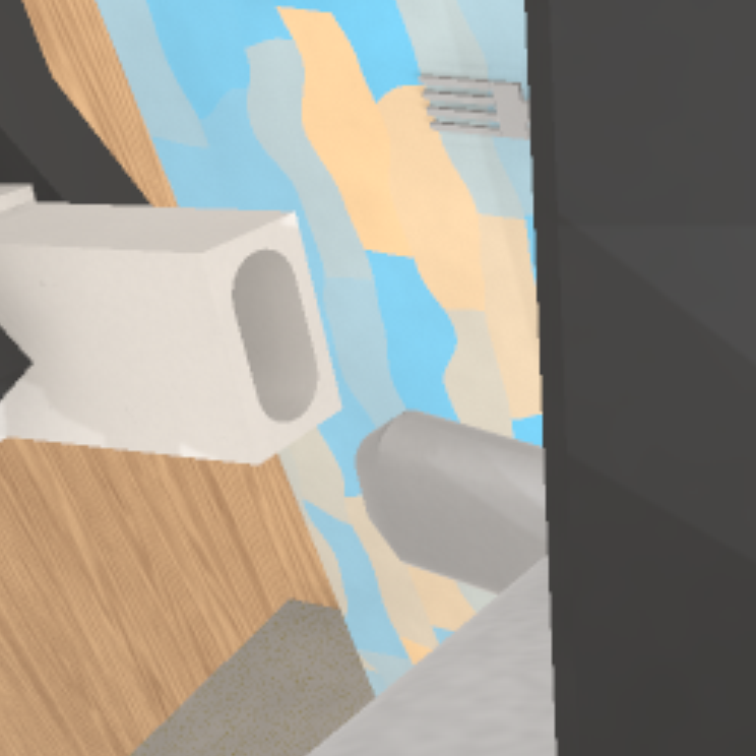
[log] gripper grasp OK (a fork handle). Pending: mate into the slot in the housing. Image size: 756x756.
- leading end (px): [377, 477]
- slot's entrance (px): [277, 337]
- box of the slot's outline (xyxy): [232, 249, 317, 422]
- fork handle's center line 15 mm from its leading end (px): [513, 520]
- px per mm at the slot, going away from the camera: 7.2
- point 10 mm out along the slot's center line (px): [358, 343]
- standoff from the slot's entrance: 0.0172 m
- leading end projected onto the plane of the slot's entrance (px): [230, 460]
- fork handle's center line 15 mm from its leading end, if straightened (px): [515, 493]
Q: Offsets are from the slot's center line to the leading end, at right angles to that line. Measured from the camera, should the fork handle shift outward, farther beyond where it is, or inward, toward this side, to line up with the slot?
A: Outward
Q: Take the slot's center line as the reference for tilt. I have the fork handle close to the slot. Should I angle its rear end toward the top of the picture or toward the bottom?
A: Top
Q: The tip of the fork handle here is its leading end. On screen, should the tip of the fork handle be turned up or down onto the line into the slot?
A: down
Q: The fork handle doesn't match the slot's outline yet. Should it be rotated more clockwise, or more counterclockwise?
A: It should be rotated more clockwise.
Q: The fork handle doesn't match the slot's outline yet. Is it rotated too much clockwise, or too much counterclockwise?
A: It's rotated too much counterclockwise.
